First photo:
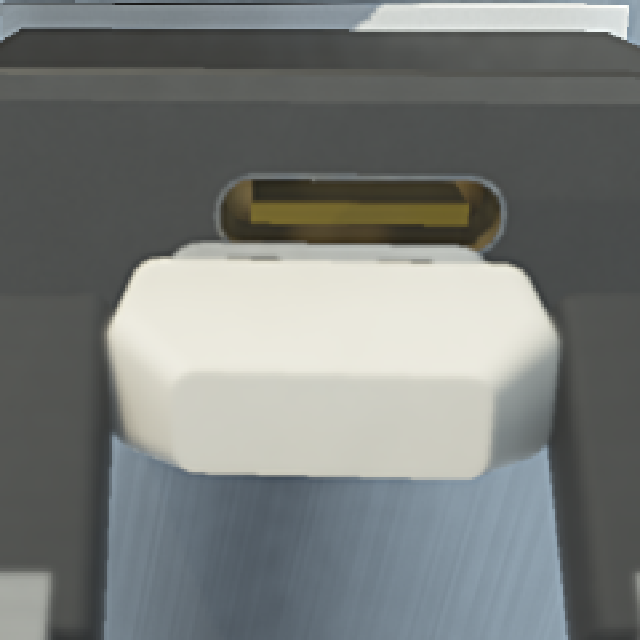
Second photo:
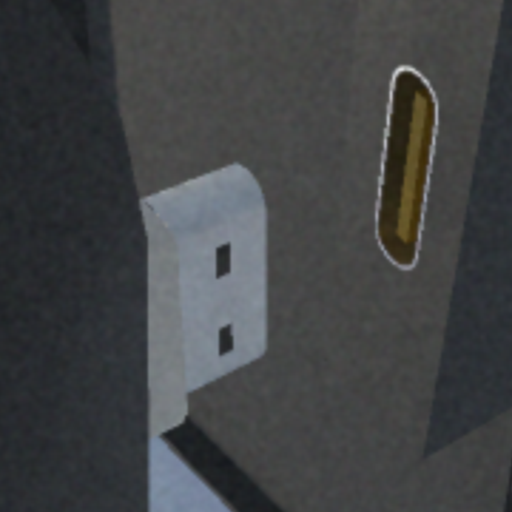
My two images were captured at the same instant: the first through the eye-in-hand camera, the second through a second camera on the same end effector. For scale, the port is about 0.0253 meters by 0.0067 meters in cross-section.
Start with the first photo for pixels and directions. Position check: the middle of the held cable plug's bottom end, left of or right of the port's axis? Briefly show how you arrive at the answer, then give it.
Leading end at [327, 282], port at [360, 216]
Gap along the axis ≈ 19.3 mm
Pushed straight in, it lands at [318, 219]
Its miss has a component of 41.5 px left
Scale that way ≈ 11.15 px/mm
Offset = 41.5 / 11.15 = 3.7 mm
=> Left

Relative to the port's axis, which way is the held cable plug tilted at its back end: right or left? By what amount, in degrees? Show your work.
Leading end at [327, 282]
20 mm back along its center line: [329, 378]
If it were straight, that would be at [341, 378]
The difference has a component of 12.2 px left
At about 16.34 px/mm, that's 12.2 / 16.34 = 0.7 mm
Its back end leans asin(0.7 / 20) = 2° that way, so its leading end points right
=> Left, 2 deg
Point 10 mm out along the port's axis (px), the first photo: [368, 246]
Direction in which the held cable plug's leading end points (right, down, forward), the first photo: [0.06, -0.37, 0.93]
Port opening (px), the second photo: [405, 173]
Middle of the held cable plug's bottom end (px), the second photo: [249, 264]
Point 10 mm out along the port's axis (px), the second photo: [328, 203]
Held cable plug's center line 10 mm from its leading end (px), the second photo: [157, 305]
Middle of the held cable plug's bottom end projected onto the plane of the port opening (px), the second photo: [403, 201]

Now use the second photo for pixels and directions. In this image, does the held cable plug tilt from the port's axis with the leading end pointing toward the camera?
Yes

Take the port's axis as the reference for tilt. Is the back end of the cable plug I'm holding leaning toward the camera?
No.
